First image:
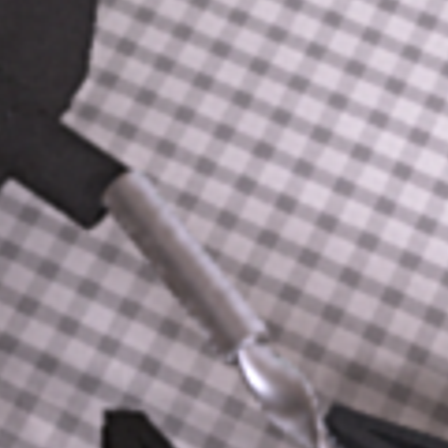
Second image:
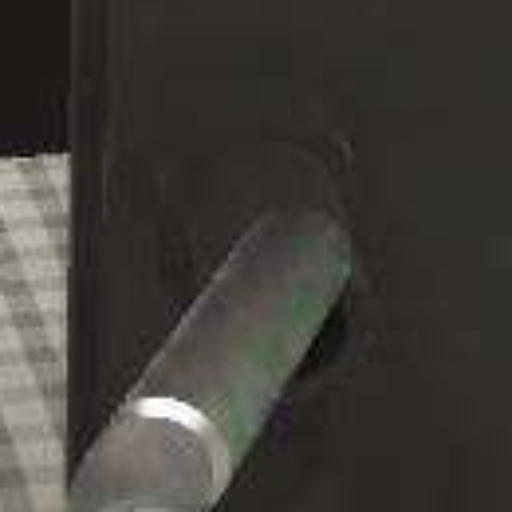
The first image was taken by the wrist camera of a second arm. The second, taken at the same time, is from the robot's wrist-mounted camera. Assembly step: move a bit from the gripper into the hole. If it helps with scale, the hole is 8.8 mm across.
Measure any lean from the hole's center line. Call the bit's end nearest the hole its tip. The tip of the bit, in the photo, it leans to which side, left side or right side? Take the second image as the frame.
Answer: right
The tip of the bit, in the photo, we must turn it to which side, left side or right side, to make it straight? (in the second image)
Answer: left
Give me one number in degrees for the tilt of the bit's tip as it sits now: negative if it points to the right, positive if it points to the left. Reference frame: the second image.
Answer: -18°
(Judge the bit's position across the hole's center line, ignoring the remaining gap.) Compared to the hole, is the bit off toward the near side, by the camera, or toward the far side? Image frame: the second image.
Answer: Toward the near side, 7.1 mm.
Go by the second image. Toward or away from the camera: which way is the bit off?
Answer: Toward the camera
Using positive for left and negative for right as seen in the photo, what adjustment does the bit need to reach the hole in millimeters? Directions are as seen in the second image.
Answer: +2.0 mm
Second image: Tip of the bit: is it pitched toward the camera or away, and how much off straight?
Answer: Away, 10°
